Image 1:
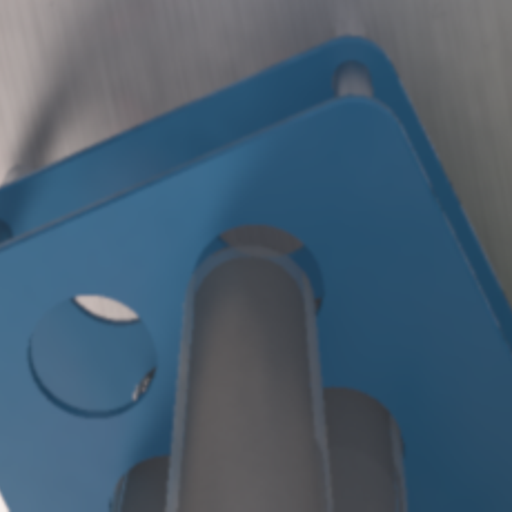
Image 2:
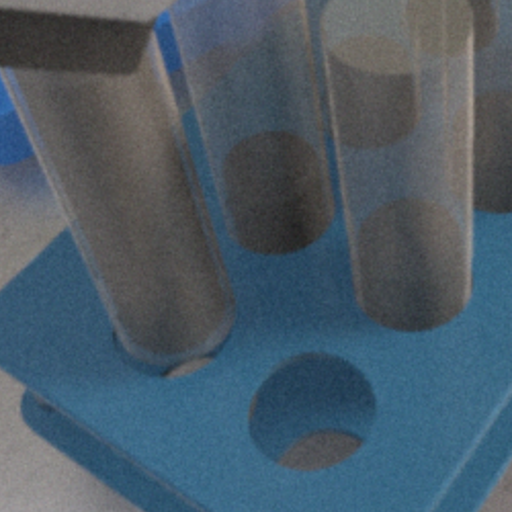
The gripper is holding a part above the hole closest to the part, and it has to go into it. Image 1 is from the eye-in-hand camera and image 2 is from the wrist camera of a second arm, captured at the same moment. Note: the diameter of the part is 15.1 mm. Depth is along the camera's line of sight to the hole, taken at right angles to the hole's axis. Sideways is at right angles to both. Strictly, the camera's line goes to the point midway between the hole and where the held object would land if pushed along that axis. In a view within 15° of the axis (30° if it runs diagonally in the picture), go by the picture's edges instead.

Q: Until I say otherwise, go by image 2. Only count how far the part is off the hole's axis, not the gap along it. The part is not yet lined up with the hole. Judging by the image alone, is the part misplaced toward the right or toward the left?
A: Toward the right
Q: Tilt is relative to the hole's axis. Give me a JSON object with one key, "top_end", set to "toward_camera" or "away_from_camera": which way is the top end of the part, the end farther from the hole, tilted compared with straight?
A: {"top_end": "away_from_camera"}
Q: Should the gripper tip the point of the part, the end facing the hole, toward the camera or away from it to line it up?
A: Away from it
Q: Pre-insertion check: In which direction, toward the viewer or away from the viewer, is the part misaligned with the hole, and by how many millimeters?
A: Toward the viewer, 1 mm
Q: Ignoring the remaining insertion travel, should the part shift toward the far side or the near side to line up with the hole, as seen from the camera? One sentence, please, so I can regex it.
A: It should shift toward the far side.
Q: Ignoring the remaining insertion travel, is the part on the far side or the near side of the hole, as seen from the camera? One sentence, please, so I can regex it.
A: It is on the near side.
